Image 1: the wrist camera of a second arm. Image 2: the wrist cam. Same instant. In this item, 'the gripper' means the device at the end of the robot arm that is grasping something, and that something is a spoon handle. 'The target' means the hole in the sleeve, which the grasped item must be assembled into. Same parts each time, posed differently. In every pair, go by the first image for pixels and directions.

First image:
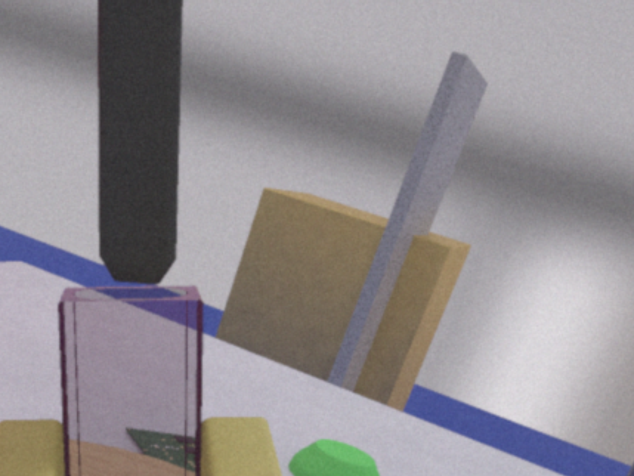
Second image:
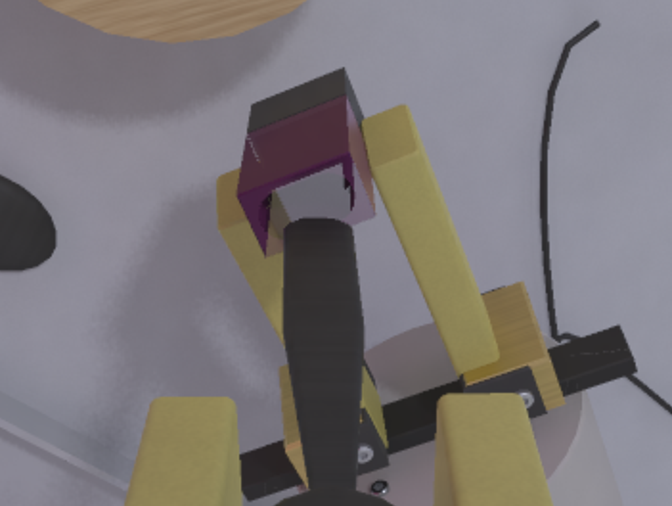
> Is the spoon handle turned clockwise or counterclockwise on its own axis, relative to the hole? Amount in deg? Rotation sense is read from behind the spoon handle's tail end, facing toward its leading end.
22.9° clockwise
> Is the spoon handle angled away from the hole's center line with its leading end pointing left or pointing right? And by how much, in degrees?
1.1° left
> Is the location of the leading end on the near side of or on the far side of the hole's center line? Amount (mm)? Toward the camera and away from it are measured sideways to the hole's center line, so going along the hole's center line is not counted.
3.2 mm to the near side
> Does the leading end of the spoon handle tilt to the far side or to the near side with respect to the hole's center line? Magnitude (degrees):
1.1° to the far side
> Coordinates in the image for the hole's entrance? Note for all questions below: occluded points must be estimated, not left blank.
[130, 293]
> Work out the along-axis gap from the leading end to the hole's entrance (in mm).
2.4

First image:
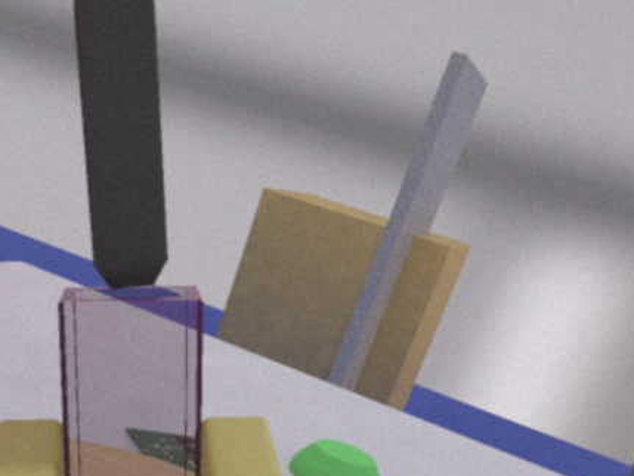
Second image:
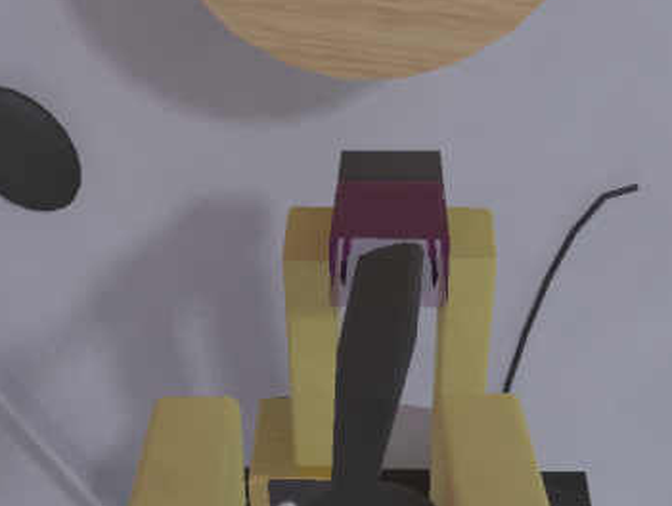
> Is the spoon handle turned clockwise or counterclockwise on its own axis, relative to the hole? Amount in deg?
15.9° counterclockwise
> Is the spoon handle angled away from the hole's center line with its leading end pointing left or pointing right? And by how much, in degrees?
3.0° right
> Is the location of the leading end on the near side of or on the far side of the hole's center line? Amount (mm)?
5.1 mm to the far side
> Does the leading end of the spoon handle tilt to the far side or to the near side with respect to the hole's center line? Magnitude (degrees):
1.4° to the near side
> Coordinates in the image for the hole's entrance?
[130, 293]
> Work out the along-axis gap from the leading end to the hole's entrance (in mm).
0.3
